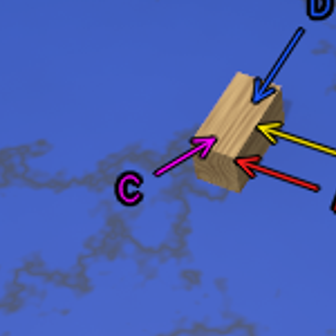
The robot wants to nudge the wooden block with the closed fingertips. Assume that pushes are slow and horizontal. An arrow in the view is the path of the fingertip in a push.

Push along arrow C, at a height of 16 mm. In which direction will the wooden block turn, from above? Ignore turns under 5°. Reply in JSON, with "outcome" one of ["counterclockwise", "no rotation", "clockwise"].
{"outcome": "no rotation"}
